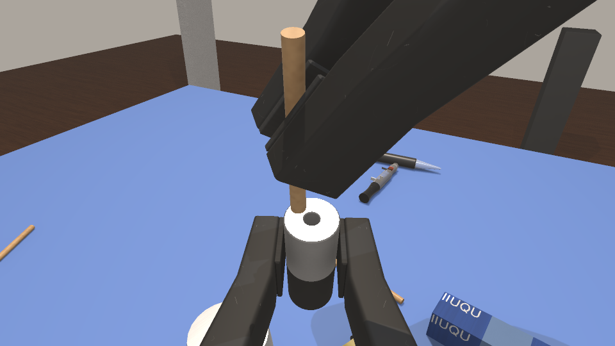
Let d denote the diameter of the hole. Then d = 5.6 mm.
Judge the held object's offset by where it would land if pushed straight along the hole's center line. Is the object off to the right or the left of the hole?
It's off to the left.
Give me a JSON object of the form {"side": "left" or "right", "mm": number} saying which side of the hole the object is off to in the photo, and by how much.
{"side": "left", "mm": 4.4}
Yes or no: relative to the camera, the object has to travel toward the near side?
No
